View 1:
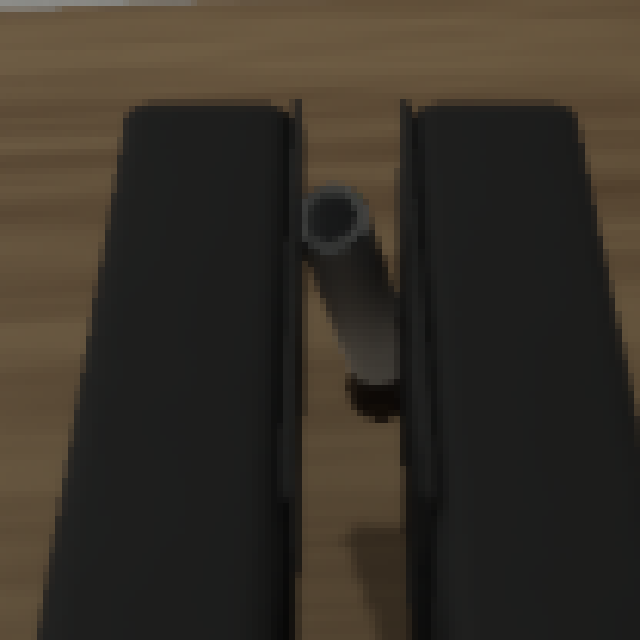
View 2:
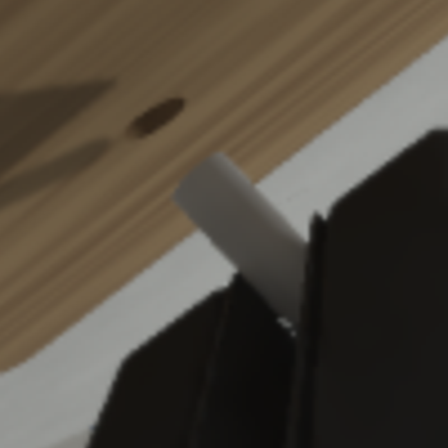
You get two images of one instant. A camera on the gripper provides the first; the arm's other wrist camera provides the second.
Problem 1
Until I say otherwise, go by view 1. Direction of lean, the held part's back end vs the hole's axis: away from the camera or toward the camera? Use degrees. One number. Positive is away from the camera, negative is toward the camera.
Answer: -1
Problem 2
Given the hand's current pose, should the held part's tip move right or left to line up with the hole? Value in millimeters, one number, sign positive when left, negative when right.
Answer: -0.3
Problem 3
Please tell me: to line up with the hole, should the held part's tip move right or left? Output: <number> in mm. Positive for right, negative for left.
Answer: 0.3
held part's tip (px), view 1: (378, 351)
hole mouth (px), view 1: (380, 387)
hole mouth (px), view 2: (154, 119)
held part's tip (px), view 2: (198, 177)
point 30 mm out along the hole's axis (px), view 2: (344, 407)
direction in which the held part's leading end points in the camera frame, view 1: [0.16, 0.60, 0.78]
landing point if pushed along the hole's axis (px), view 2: (159, 118)
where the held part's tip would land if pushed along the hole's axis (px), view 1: (377, 380)
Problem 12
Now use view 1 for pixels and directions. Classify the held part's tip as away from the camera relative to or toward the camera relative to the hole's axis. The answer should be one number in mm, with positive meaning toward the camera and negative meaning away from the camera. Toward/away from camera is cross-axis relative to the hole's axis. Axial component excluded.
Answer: -0.7
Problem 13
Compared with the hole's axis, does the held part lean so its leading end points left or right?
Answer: right
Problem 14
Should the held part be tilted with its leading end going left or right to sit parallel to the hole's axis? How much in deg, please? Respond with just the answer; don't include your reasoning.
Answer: left, 9°
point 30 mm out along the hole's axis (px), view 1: (388, 239)
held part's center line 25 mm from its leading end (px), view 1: (333, 224)
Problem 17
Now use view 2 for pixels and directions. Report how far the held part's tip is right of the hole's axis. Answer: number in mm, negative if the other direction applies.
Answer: 0.5
